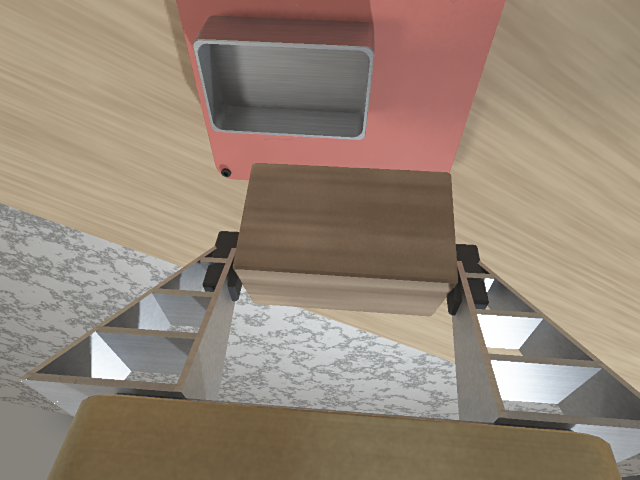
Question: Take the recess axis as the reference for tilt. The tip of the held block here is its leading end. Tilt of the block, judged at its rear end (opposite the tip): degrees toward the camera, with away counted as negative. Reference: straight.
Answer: -14°
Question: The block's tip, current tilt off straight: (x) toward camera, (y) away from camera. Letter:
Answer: x
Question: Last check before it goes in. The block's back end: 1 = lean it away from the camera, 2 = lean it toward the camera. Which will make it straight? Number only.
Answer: 2
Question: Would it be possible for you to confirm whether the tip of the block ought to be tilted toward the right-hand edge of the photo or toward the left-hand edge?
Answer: It ought to be tilted toward the right-hand edge.
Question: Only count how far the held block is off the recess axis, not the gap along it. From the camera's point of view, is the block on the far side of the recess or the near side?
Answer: The far side
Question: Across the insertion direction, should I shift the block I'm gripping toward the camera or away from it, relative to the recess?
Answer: I should shift it toward the camera.
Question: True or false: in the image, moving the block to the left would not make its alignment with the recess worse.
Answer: True
